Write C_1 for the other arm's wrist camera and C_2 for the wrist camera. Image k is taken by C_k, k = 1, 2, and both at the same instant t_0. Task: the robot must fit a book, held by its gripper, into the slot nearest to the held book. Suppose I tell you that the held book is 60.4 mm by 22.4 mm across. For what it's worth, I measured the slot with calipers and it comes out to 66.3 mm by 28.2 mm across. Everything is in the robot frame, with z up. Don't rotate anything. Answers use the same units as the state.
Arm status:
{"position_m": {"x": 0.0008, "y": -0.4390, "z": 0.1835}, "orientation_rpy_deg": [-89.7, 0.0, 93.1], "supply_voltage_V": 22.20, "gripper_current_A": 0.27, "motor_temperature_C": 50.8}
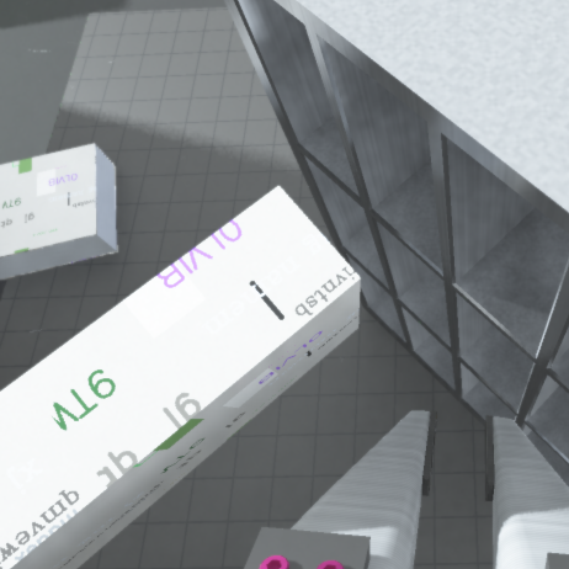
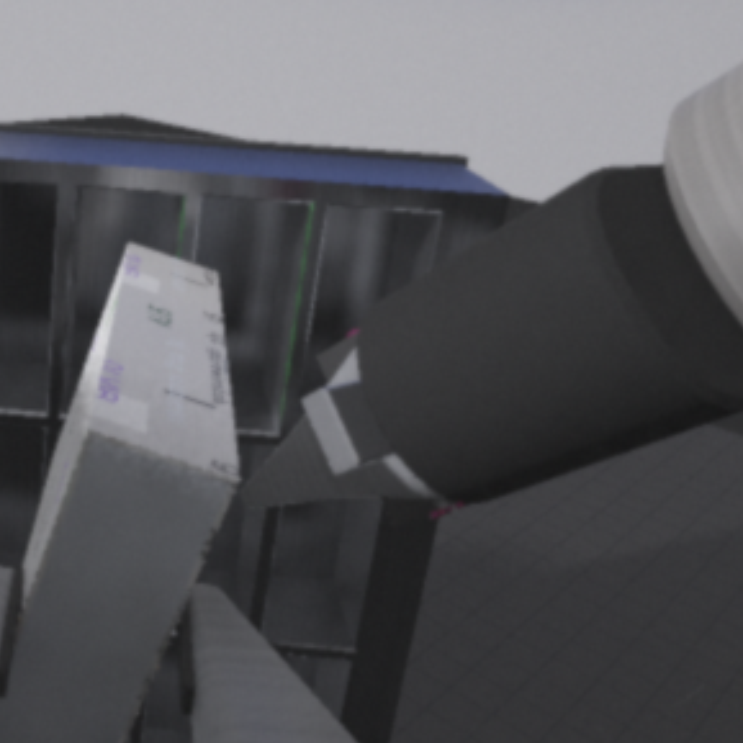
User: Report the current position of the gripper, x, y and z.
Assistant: {"x": 0.0008, "y": -0.4390, "z": 0.1835}
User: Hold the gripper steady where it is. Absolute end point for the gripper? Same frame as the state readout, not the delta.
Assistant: {"x": 0.0008, "y": -0.4390, "z": 0.1835}
